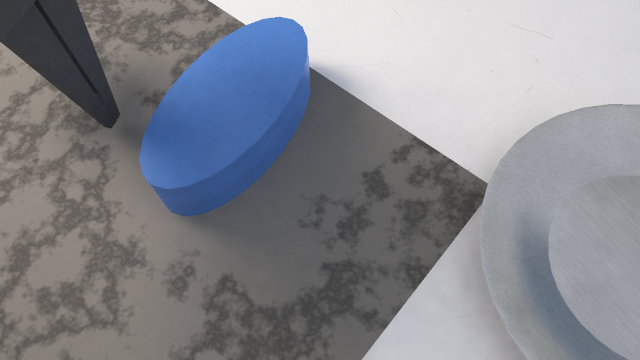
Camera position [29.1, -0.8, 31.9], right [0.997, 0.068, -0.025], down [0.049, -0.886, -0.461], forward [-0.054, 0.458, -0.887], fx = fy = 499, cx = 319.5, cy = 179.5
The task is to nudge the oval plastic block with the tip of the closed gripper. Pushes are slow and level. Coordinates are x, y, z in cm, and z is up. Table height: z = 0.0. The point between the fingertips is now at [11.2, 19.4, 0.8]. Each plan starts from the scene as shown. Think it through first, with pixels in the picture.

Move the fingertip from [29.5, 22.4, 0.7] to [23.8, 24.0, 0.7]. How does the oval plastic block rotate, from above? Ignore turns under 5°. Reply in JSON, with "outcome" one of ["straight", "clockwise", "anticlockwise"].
Center of mass: [234, 112]
Path: [356, 100] to [283, 80]
Looking along the push, its line passes 5.0 cm right of the center of mass.
Pushing on the right turns it counterclockwise.
Answer: {"outcome": "anticlockwise"}

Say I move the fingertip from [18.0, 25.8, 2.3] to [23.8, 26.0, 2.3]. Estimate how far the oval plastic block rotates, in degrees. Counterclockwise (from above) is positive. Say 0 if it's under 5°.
Center of mass: [234, 112]
Path: [211, 46] to [284, 48]
Looking along the push, its line passes 6.1 cm left of the center of mass.
Pushing on the left turns it clockwise.
Answer: -19

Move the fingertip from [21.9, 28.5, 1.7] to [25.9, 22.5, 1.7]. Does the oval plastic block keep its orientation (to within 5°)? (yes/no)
Center of mass: [234, 112]
Path: [264, 28] to [308, 89]
Looking along the push, its line passes 5.8 cm left of the center of mass.
Pushing on the left turns it clockwise.
Answer: no

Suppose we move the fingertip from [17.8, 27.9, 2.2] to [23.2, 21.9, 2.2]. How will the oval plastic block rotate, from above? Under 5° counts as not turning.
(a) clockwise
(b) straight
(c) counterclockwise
Center of mass: [234, 112]
Path: [214, 28] to [271, 90]
Looking along the push, its line passes 3.3 cm left of the center of mass.
Pushing on the left turns it clockwise.
Answer: a

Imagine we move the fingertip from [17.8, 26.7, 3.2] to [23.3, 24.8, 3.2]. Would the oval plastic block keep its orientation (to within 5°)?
Center of mass: [234, 112]
Path: [208, 29] to [275, 50]
Looking along the push, its line passes 5.6 cm left of the center of mass.
Pushing on the left turns it clockwise.
Answer: No.

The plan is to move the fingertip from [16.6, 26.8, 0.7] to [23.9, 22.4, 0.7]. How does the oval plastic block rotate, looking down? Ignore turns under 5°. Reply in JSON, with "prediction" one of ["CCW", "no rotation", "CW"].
Center of mass: [234, 112]
Path: [200, 50] to [282, 98]
Looking along the push, its line passes 3.9 cm left of the center of mass.
Pushing on the left turns it clockwise.
Answer: {"prediction": "CW"}
